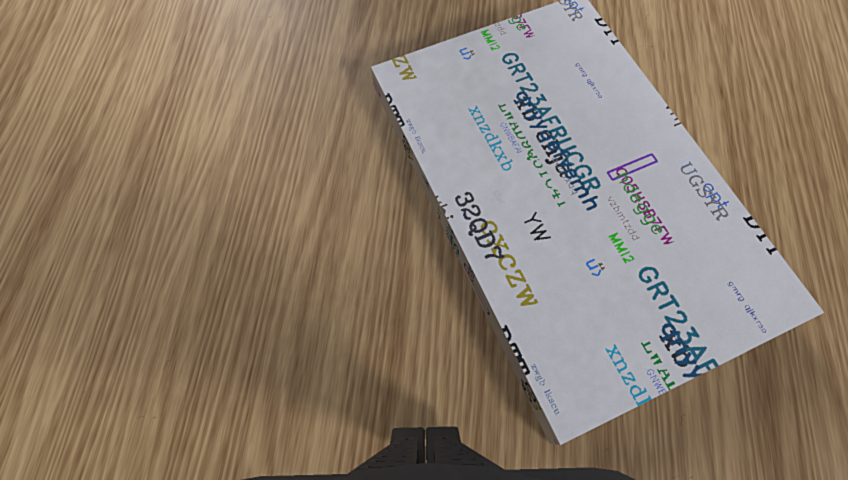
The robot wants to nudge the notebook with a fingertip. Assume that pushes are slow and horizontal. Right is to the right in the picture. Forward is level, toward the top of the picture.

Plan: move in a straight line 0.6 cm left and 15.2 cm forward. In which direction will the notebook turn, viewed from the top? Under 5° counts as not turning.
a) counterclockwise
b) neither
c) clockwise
c

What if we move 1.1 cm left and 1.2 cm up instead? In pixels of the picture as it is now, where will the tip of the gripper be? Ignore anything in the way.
[384, 440]

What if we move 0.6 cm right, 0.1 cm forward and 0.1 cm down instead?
[443, 434]
